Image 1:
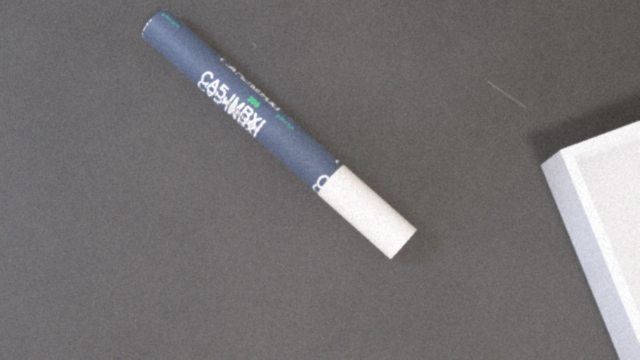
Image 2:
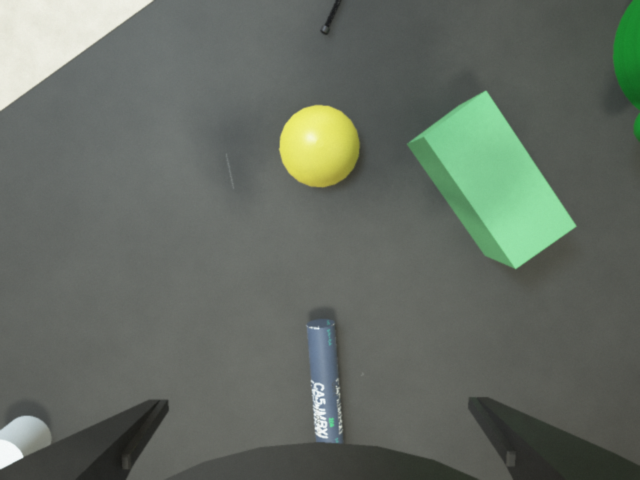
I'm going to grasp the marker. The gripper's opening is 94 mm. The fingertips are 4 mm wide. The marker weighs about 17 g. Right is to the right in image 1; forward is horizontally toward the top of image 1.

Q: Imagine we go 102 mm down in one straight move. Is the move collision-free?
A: Yes.
